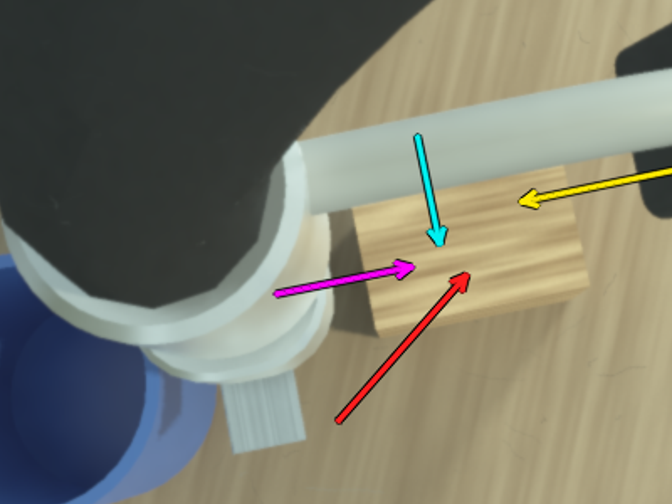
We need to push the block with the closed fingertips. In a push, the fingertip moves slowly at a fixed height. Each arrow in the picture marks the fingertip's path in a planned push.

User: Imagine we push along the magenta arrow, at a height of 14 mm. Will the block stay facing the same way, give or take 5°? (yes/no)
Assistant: yes
